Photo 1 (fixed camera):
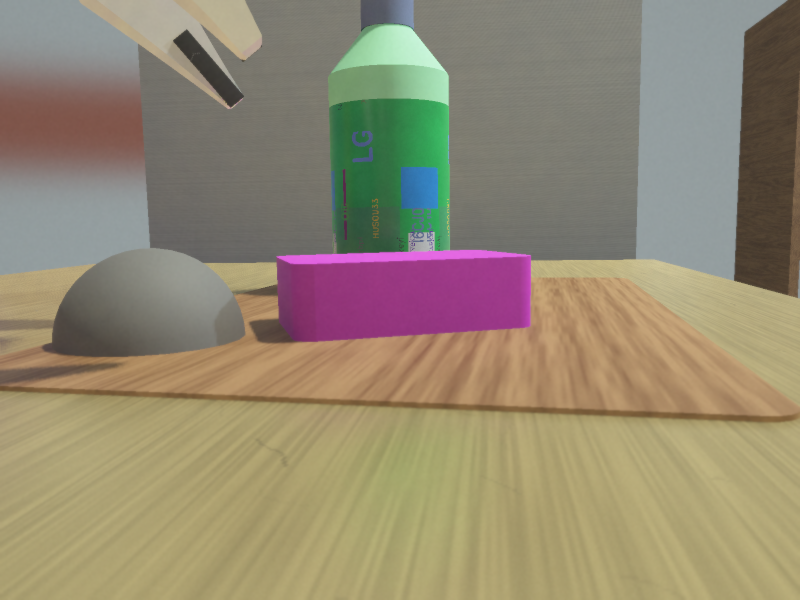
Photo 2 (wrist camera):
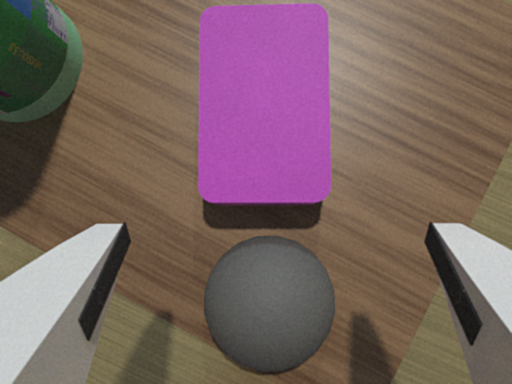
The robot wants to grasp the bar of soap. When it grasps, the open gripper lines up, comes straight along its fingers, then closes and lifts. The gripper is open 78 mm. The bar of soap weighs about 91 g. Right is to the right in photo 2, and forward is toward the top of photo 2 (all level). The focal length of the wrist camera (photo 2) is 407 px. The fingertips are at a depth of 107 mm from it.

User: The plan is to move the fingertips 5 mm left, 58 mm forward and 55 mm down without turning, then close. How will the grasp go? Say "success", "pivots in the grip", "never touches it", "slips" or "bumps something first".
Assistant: never touches it

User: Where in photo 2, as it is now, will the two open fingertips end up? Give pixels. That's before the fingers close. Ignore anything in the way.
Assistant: (167, 89) and (358, 86)

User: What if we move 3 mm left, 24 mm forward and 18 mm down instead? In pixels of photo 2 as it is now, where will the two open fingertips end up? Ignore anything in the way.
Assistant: (142, 155) and (392, 153)
